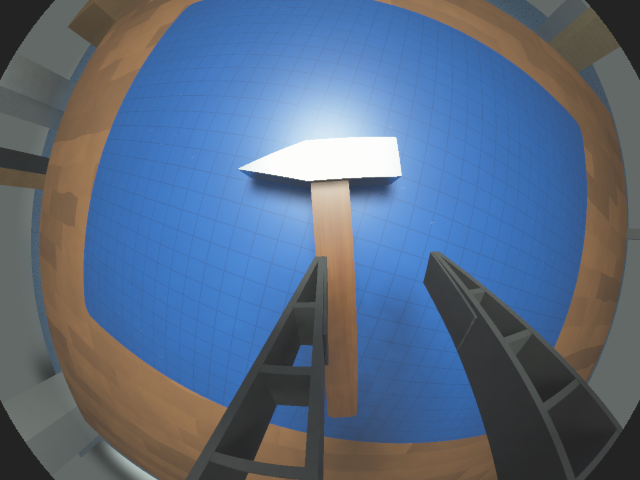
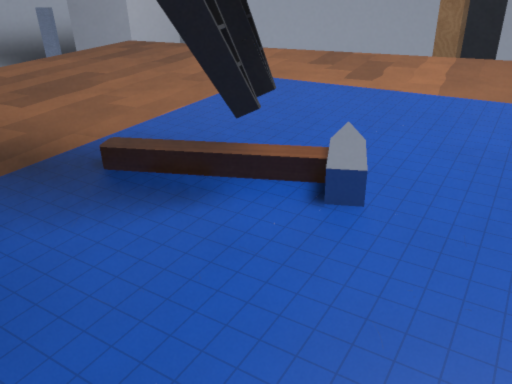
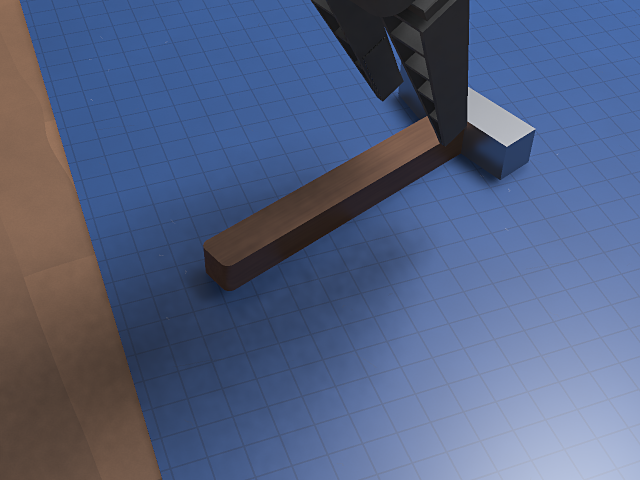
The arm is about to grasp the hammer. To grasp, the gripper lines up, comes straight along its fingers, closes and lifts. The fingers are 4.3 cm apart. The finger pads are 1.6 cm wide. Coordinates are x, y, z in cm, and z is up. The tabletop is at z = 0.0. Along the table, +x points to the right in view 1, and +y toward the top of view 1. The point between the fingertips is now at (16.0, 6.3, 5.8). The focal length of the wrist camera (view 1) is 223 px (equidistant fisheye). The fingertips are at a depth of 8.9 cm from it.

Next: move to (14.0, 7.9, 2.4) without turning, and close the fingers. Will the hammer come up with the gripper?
No

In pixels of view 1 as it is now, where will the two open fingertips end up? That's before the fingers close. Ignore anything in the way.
(293, 232) and (370, 229)

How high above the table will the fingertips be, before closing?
2.4 cm
